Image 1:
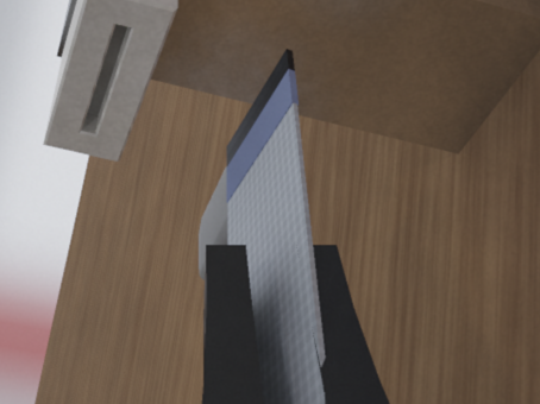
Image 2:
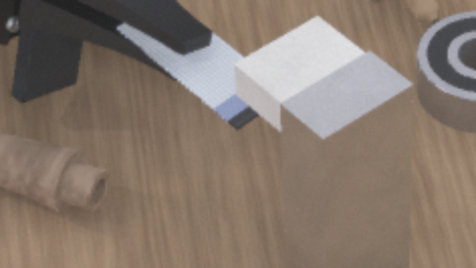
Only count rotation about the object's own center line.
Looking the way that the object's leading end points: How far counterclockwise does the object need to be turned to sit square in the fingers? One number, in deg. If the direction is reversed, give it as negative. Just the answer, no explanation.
21
